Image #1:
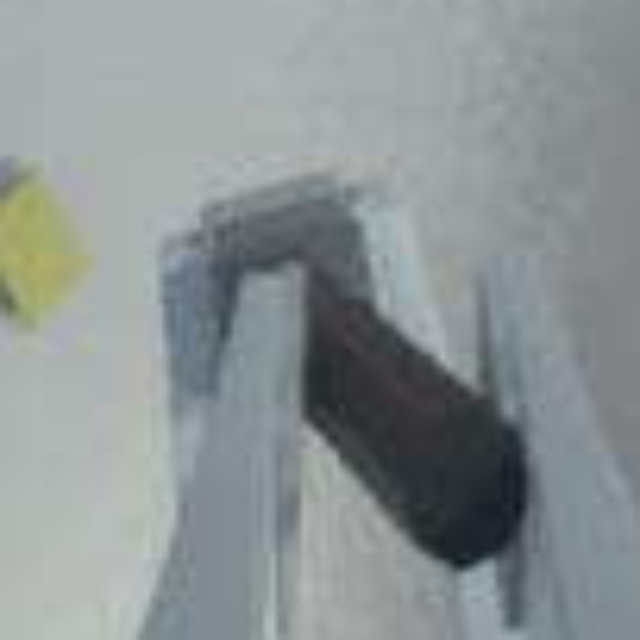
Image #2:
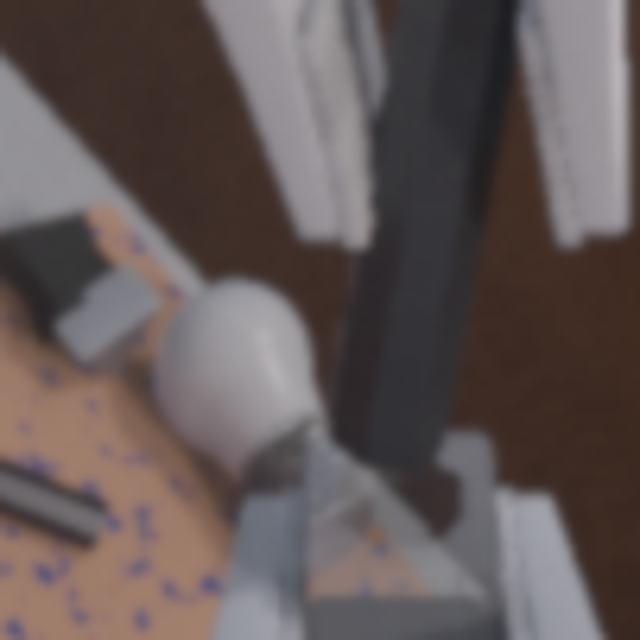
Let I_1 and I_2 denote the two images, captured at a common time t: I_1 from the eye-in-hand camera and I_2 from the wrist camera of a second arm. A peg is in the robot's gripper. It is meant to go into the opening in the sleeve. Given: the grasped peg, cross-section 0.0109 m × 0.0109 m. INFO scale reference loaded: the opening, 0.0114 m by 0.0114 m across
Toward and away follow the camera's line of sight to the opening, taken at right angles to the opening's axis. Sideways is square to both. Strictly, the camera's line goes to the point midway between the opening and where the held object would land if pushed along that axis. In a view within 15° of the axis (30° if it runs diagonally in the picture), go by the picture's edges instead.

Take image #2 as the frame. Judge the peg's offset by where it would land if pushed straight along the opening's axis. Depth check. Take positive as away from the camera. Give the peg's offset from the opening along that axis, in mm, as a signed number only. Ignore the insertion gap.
+3

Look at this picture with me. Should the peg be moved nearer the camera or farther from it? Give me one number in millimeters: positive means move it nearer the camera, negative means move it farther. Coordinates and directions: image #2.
+3 mm

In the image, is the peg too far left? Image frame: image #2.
Yes

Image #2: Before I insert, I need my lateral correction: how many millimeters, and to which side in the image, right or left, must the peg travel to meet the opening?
2 mm, right

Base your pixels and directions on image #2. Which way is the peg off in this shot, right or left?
It's off to the left.

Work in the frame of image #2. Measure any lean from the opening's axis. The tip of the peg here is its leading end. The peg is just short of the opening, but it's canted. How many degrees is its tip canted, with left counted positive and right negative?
+9°

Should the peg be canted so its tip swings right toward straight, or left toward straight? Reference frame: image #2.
Right
